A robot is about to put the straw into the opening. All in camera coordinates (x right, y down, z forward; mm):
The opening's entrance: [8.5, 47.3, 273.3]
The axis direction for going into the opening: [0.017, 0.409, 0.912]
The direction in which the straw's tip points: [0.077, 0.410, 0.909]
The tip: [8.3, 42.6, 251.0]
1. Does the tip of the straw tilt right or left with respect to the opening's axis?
right
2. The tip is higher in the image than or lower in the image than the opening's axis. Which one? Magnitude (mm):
lower, 4.8 mm
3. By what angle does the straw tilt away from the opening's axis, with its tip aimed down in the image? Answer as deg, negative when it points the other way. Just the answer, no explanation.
0.1
